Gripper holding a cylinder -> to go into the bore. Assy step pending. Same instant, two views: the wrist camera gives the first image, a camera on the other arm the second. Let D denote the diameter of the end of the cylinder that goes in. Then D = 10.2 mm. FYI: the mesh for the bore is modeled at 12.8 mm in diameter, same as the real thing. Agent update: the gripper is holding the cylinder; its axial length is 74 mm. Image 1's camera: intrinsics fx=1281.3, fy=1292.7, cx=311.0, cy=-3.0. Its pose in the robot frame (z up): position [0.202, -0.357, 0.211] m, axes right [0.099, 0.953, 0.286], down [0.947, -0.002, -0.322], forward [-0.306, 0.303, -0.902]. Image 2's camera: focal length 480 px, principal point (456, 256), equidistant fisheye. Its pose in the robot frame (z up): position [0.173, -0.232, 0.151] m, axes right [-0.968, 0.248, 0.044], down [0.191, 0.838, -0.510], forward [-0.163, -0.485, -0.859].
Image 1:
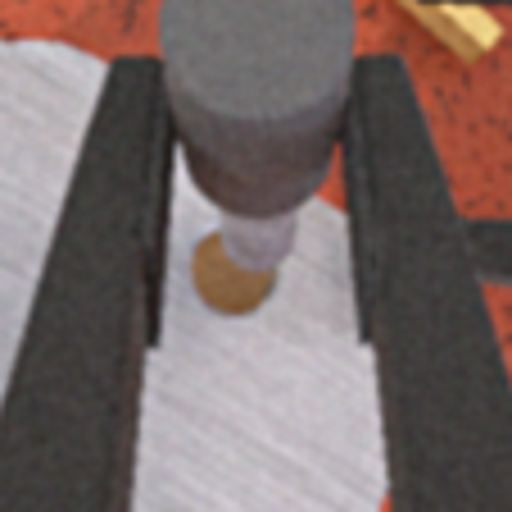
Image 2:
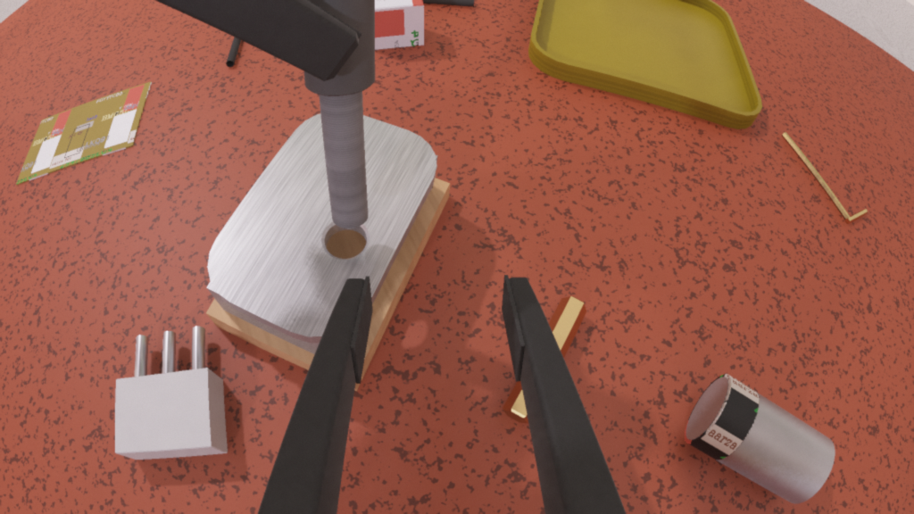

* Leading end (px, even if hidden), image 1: (259, 234)
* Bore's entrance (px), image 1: (236, 267)
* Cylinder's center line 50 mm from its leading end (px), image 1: (258, 116)
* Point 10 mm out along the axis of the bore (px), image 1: (257, 251)
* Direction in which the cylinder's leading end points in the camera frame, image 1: [-0.04, 0.40, 0.92]
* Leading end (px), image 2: (350, 218)
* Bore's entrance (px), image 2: (345, 238)
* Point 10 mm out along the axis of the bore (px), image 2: (342, 220)
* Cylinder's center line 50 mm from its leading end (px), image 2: (338, 45)
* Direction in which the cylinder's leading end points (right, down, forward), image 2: [-0.07, 0.71, 0.70]
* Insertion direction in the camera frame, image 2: [-0.13, 0.48, 0.87]
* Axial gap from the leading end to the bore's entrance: 10.6 mm
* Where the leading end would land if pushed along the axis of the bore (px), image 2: (352, 238)
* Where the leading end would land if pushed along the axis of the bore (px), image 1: (237, 251)
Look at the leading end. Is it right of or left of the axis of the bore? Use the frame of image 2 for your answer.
Right
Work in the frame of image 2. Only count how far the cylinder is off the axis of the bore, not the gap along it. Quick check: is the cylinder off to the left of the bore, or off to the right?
It's off to the right.
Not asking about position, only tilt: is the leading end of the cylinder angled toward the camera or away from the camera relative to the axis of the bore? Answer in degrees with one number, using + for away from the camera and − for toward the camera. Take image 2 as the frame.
-17.0
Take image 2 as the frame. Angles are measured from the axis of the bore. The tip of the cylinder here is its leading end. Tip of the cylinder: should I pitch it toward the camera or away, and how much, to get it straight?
Away, 17.0°
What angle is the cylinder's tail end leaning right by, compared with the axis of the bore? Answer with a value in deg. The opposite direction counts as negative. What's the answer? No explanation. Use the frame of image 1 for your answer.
-17.0
